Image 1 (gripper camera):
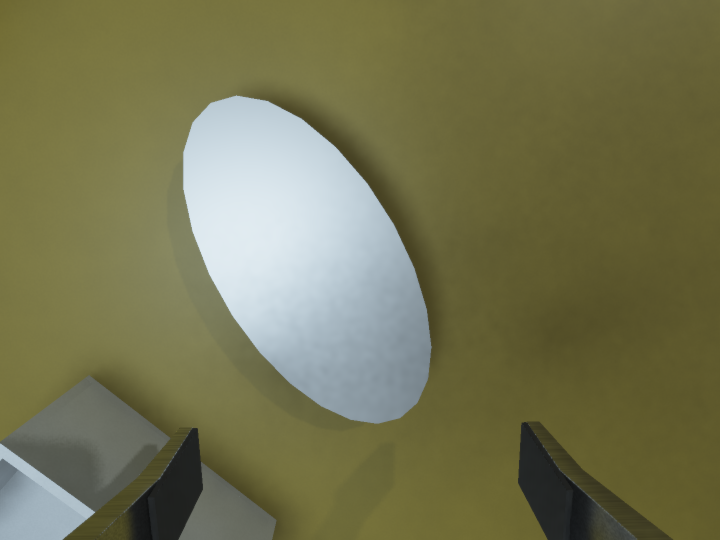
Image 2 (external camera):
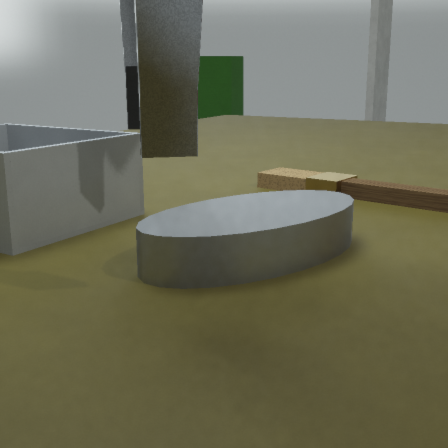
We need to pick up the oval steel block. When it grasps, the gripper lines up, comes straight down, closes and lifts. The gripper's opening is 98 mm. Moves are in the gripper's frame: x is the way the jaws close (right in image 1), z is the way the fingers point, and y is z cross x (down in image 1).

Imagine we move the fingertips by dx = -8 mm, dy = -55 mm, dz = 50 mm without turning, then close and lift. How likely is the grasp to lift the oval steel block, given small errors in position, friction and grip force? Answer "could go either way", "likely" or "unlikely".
unlikely

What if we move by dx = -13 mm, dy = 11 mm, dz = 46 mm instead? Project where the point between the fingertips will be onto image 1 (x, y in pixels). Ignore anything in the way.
[328, 415]

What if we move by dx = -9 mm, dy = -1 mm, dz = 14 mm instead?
[333, 428]

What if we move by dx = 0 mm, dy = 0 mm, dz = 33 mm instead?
[359, 405]
